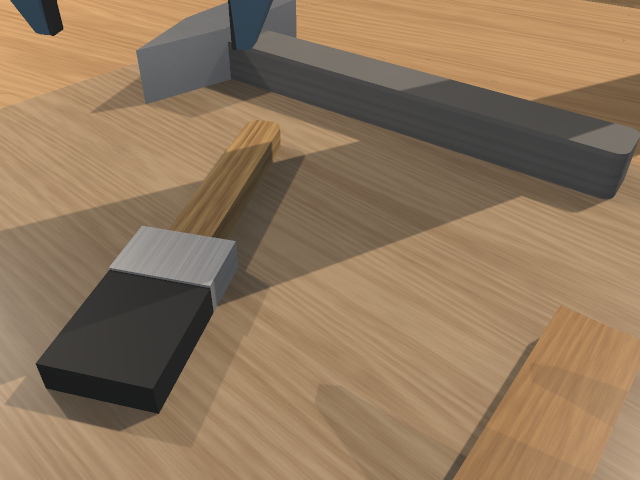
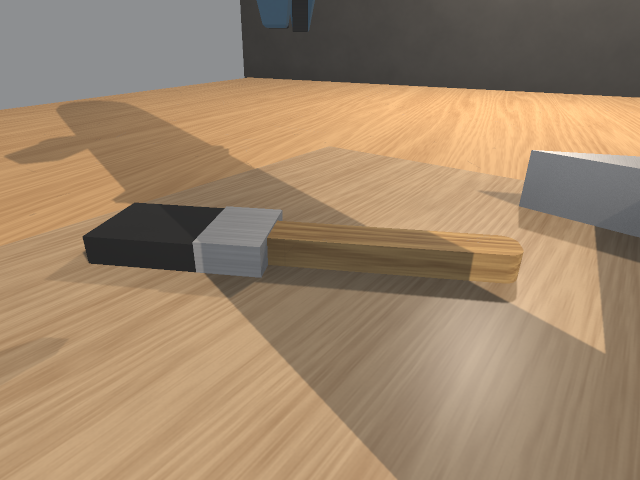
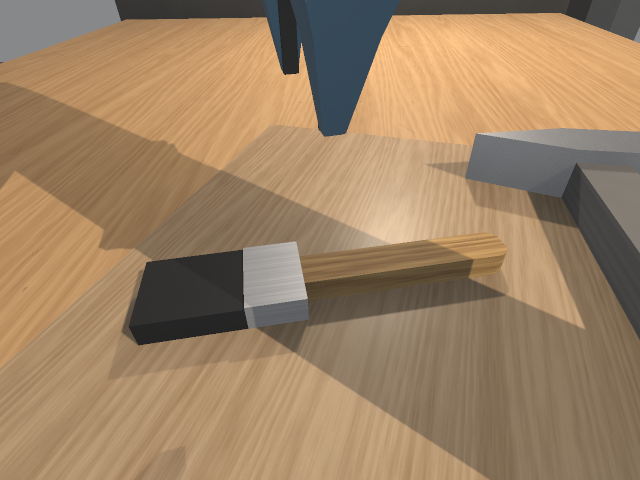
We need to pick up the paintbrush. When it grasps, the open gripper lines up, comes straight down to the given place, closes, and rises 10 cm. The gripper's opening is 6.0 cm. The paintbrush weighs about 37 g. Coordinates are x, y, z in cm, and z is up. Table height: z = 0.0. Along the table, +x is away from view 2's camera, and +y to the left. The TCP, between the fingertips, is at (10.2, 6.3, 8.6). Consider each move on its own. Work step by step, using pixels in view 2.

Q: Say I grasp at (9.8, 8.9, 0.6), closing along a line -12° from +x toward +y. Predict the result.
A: Open fingertips: (197, 270) and (255, 211)
Their height above the table: 0.6 cm
Way in: clear.
The fingers overlap it by 0.7 cm from their tips.
Width at the pads: 3.8 cm
Once gripped, the pads press on it head-on.
Weight: about 37 g
Center of mass: (272, 241), 1.9 cm horizontally from the middle of where it's gripped
The pads can hold that.
Answer: It's held firmly, and lifts cleanly.

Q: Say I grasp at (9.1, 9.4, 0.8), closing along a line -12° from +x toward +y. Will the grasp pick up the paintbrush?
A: Open fingertips: (178, 276) and (243, 214)
Their height above the table: 0.8 cm
Way in: clear.
The fingers overlap it by 0.5 cm from their tips.
Width at the pads: 3.9 cm
Once gripped, the pads press on it about 5° from head-on.
Weight: about 37 g
Center of mass: (272, 241), 2.3 cm horizontally from the middle of where it's gripped
The pads can hold that.
Answer: Yes.

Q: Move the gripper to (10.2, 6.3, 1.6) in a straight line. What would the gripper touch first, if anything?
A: Path of the gripper's tip: (291, 30) to (293, 213)
Height above the table: 8.6 cm to 1.6 cm
Nothing is in the way.
Answer: Nothing

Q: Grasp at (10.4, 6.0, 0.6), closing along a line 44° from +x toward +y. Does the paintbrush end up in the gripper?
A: Open fingertips: (258, 213) and (349, 255)
Their height above the table: 0.6 cm
Way in: a finger hits the paintbrush at (357, 242).
Answer: No.

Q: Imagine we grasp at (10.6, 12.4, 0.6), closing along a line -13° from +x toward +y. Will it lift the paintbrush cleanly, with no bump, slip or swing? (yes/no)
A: Open fingertips: (110, 259) and (187, 205)
Their height above the table: 0.6 cm
Way in: clear.
The fingers overlap it by 0.6 cm from their tips.
Width at the pads: 3.8 cm
Once gripped, the pads press on it head-on.
Weight: about 37 g
Center of mass: (272, 241), 5.5 cm horizontally from the middle of where it's gripped
The pads can hold that.
Answer: yes

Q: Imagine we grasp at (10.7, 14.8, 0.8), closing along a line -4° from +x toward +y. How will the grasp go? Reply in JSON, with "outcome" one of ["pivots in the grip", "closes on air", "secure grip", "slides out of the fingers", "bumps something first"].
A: Open fingertips: (57, 253) and (131, 200)
Their height above the table: 0.8 cm
Way in: clear.
Between the pads: nothing. They close 0.3 cm to the side of it.
Answer: {"outcome": "closes on air"}
